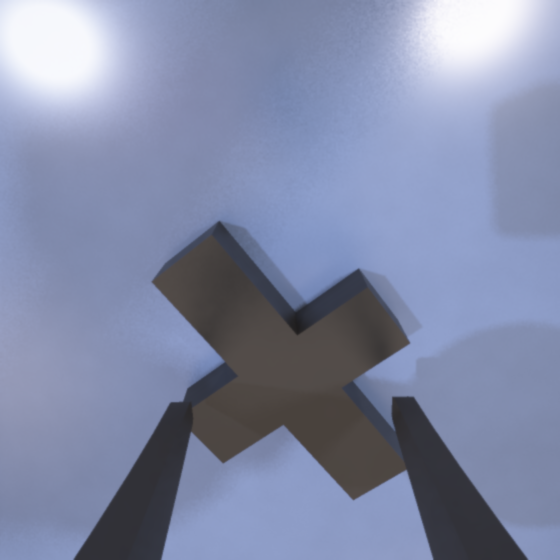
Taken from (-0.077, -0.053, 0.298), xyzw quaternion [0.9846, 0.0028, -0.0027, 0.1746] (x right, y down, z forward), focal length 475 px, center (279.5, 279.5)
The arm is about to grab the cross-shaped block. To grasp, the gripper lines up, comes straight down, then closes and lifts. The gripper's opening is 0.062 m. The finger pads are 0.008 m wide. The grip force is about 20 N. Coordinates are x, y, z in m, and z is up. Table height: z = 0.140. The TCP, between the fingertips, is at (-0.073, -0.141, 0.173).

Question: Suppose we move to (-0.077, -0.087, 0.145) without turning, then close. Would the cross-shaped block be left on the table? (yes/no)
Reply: yes

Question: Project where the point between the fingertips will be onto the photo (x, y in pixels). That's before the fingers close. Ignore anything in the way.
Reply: (281, 216)

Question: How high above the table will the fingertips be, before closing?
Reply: 0.005 m

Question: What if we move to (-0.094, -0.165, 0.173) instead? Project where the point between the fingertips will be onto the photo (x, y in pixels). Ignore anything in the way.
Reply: (228, 470)

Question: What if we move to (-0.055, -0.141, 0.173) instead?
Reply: (351, 408)
